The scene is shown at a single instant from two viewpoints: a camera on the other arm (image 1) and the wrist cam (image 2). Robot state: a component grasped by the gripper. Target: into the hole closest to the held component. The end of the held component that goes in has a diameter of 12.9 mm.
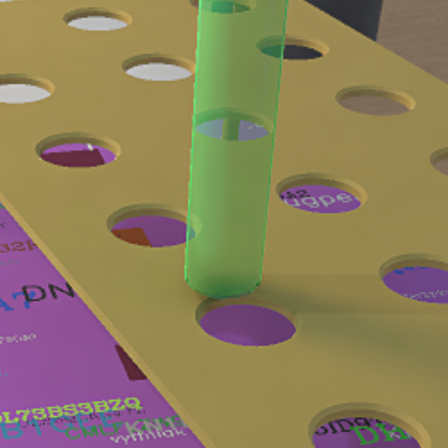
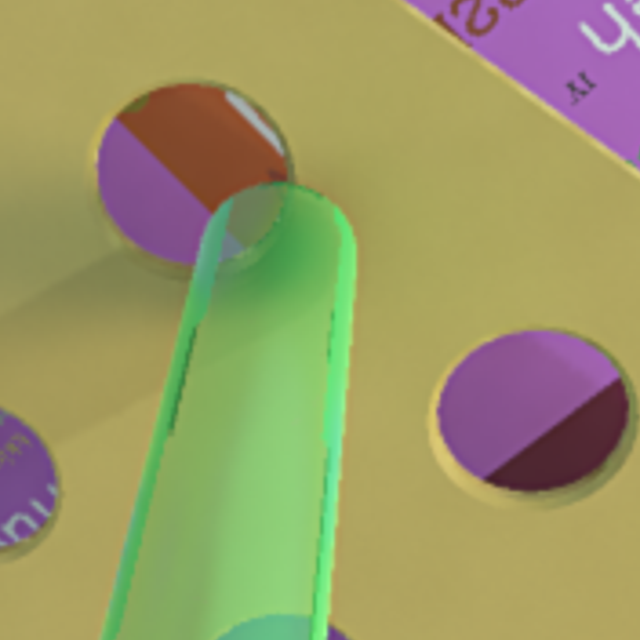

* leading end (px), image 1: (222, 282)
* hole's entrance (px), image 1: (248, 317)
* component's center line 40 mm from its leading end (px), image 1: (240, 39)
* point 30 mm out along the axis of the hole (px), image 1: (268, 141)
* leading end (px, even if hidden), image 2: (278, 252)
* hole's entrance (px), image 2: (188, 182)
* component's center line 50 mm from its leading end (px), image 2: (228, 555)
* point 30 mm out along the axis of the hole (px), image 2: (136, 328)
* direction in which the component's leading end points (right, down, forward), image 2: [0.15, -0.51, 0.84]
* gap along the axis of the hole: 1.8 mm
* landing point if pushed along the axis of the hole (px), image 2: (280, 244)
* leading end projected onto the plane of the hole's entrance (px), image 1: (221, 291)

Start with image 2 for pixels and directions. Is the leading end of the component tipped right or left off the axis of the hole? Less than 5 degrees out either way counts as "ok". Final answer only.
ok

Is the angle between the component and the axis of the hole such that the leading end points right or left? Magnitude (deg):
left, 1 degree

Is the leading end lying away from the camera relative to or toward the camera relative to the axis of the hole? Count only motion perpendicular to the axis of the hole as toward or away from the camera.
away

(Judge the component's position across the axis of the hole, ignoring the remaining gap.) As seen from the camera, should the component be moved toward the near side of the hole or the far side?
near

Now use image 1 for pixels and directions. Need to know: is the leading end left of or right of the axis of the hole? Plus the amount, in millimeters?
left, 4.9 mm

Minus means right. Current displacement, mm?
4.9 mm
